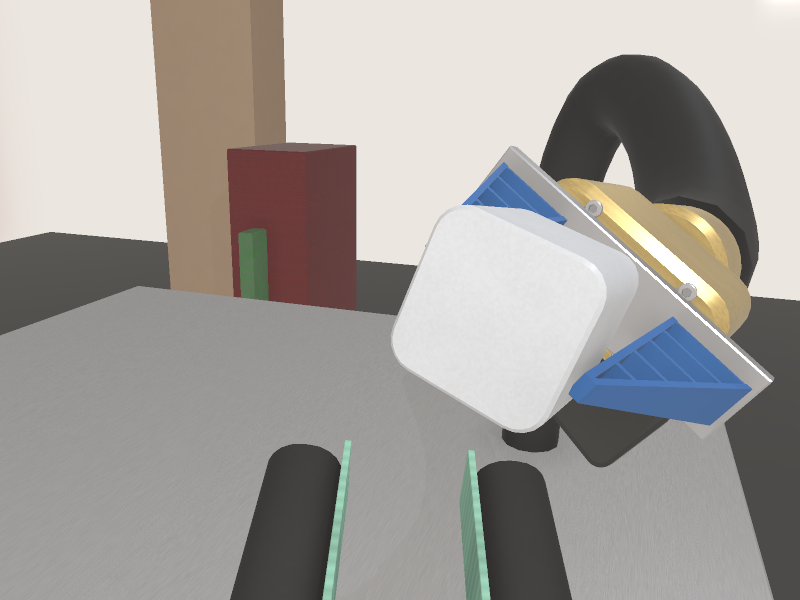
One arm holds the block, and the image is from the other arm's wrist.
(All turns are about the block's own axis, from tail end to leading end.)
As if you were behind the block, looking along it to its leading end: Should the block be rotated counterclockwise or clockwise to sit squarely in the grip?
counterclockwise

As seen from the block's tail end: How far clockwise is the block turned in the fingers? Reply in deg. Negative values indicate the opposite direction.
17

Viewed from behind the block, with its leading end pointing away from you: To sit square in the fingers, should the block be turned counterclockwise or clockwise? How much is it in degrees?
17 deg counterclockwise
